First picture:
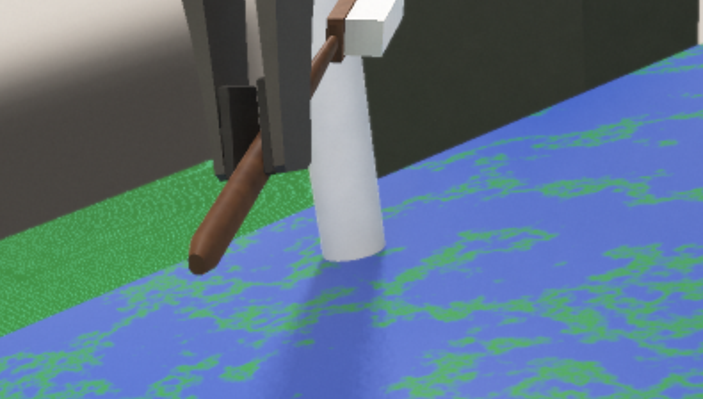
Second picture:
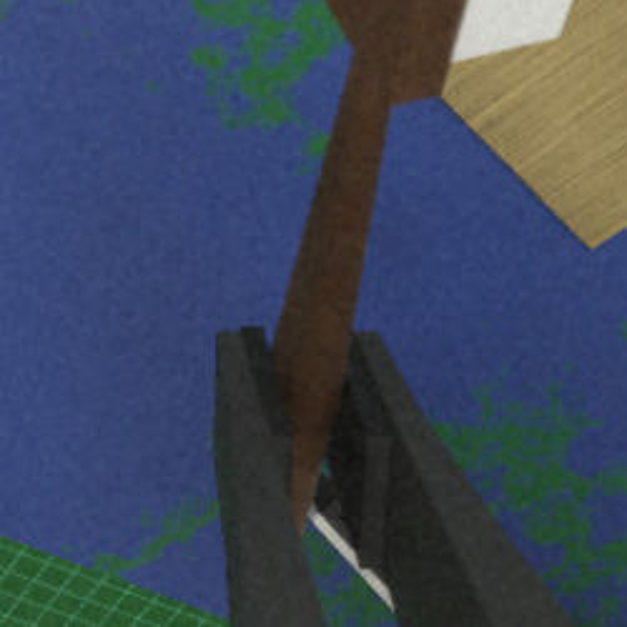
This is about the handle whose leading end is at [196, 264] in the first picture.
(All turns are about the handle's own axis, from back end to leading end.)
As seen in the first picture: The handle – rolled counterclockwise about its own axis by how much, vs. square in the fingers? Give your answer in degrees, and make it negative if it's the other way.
-16
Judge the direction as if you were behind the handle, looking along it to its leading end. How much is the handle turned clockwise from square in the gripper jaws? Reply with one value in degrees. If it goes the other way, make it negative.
-16
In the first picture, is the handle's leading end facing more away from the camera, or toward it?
toward
